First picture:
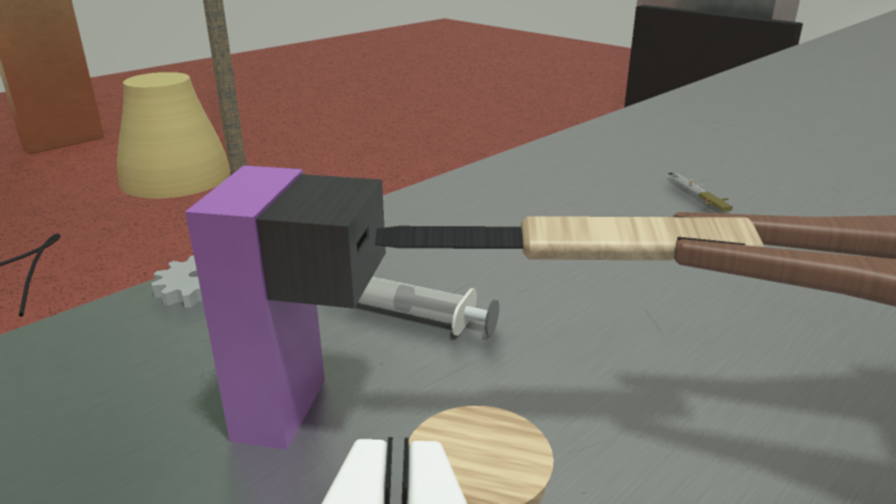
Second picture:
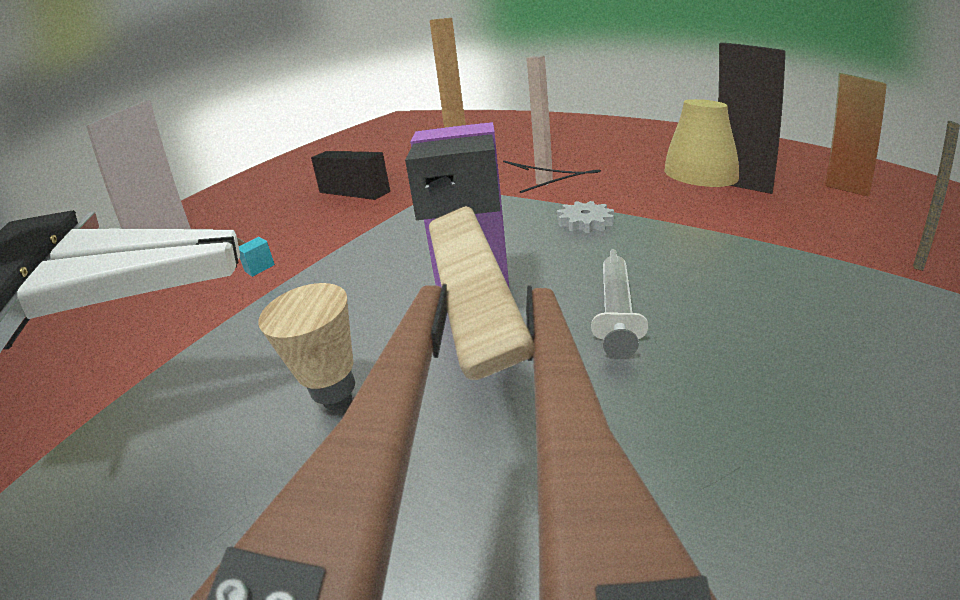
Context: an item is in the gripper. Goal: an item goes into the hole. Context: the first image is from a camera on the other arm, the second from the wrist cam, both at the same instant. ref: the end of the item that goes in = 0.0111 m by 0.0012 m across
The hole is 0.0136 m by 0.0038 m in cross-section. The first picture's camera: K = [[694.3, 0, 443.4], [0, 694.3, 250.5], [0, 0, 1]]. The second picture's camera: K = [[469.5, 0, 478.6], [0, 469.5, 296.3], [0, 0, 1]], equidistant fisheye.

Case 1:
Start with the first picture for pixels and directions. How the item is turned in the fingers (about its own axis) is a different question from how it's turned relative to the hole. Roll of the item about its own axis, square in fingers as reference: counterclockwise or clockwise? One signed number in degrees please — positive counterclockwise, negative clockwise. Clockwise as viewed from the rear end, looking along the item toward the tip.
20

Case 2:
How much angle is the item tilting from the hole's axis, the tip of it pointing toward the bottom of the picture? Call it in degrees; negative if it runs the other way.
4

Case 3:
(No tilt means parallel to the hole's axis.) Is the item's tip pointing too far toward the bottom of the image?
Yes

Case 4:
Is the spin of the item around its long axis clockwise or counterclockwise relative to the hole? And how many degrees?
Counterclockwise, 15°

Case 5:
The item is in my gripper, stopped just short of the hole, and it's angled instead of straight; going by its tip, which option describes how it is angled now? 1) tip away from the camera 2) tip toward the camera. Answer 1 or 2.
2

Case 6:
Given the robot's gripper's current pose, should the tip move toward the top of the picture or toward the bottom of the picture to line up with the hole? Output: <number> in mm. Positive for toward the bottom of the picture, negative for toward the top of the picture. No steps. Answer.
2

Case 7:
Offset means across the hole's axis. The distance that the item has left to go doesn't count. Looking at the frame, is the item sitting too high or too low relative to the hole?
Too high

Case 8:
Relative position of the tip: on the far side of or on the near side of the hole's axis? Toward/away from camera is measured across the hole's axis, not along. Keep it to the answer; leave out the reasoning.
Near side
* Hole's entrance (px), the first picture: (363, 240)
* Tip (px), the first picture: (375, 236)
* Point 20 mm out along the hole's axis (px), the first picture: (416, 245)
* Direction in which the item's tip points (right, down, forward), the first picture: [-1.00, -0.01, 0.02]
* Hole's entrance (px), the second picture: (439, 180)
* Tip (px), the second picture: (437, 179)
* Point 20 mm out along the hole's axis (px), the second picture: (436, 194)
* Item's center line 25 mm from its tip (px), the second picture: (443, 197)
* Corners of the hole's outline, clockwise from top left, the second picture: (425, 178), (452, 175), (453, 182), (426, 186)
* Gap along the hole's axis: 5 mm
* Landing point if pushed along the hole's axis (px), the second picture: (438, 176)
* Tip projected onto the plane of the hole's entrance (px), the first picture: (362, 235)

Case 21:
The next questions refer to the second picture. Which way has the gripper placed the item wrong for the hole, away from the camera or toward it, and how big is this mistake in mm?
Toward the camera, 2 mm.

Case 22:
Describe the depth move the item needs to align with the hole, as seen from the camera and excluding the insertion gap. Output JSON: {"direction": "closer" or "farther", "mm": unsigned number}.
{"direction": "farther", "mm": 2}

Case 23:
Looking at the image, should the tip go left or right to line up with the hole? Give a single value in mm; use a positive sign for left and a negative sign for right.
-1

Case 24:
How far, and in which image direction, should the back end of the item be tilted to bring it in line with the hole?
9° to the left

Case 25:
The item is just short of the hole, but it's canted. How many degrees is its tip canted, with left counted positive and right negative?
+9°
